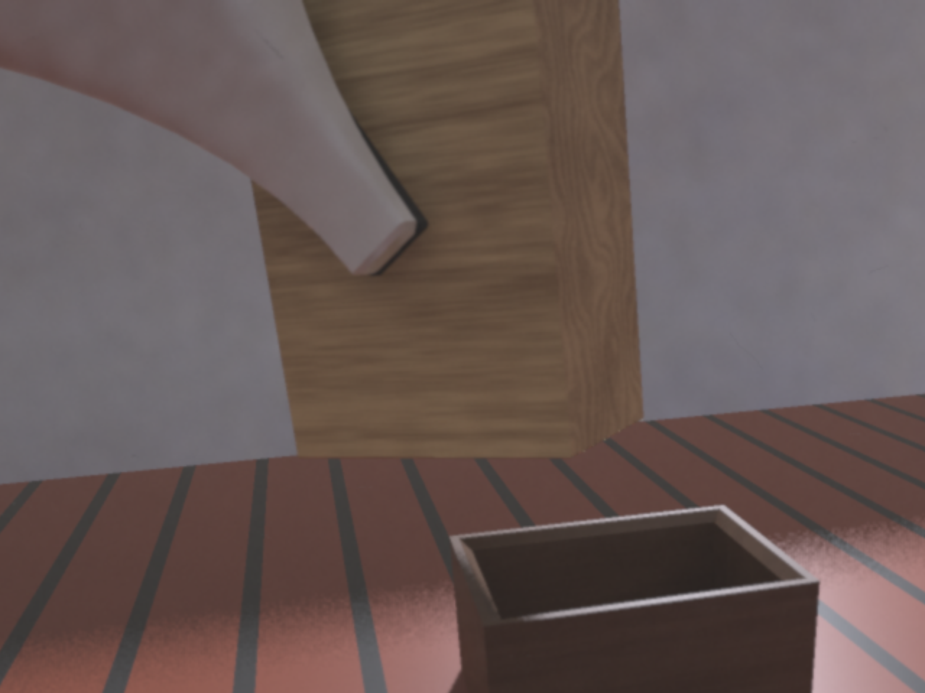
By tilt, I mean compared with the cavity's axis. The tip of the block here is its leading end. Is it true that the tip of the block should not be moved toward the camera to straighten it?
Yes

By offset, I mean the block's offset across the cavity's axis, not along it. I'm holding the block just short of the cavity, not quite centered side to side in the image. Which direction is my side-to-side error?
Leftward.

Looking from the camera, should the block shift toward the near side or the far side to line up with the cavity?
Far side

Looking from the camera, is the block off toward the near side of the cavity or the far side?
Near side

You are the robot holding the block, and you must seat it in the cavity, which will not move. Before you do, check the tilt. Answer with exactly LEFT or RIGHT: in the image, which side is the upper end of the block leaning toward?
LEFT
